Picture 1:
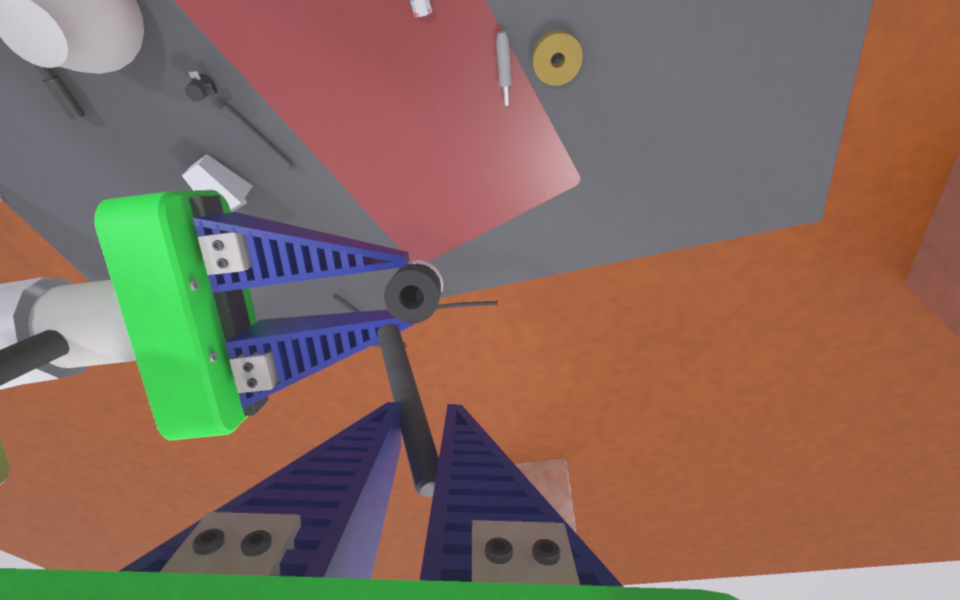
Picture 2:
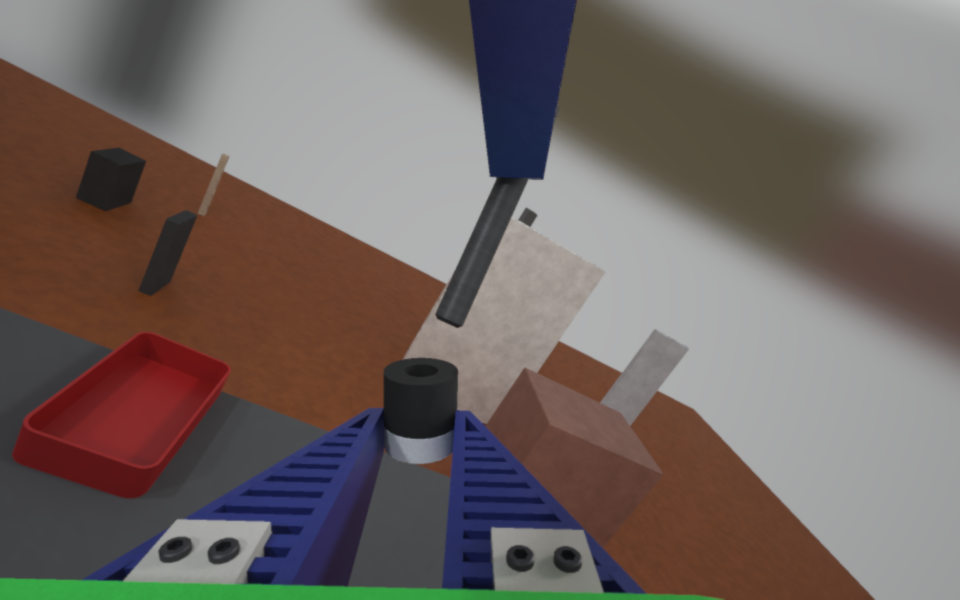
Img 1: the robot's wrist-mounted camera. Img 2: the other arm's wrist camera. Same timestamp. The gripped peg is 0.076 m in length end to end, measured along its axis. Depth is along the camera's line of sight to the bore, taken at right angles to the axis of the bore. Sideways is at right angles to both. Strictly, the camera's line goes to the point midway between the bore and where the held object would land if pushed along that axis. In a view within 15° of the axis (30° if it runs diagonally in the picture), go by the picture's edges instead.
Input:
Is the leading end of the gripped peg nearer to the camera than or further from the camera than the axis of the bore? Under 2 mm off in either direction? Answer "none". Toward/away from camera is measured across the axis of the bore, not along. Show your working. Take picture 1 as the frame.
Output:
Picture 1: tip at (388, 330), bore at (411, 297)
Picture 2: tip at (447, 323), bore at (421, 370)
Let g be the gap along the axis, d the offset away from picture 1's camera, and s the offset to the right in picture 1
s ≈ -1.9 mm
In picture 1 it looks 16.7 mm out along the axis: 0.27 g + 0.96 d + 0.02 s = 16.7
In picture 2 it looks 14.0 mm out along the axis: 0.93 g - 0.24 d + 0.27 s = 14.0
Solving: g = 18.7 mm, d = 12.2 mm
So: further

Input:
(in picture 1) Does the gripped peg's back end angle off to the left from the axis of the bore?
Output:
no

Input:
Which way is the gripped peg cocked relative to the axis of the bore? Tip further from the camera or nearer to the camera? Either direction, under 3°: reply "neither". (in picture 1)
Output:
nearer
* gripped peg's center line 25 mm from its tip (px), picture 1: (399, 371)
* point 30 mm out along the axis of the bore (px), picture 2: (422, 281)
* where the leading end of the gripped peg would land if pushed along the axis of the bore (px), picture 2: (445, 381)
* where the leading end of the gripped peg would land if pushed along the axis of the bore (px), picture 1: (395, 317)

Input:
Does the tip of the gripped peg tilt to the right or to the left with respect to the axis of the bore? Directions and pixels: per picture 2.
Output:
left
